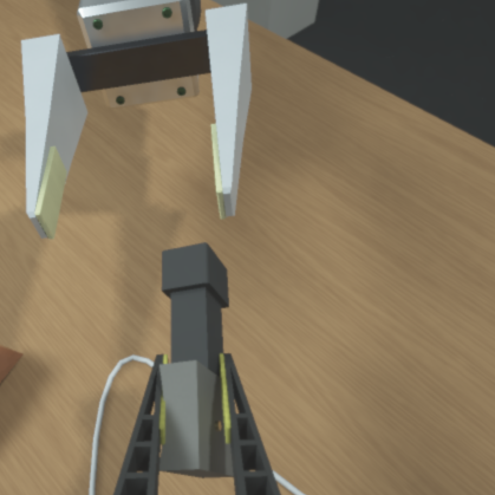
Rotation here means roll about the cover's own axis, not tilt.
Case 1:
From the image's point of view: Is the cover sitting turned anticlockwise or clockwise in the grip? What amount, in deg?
20° anticlockwise
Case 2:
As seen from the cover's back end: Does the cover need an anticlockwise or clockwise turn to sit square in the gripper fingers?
clockwise
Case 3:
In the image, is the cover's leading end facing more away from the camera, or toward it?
away
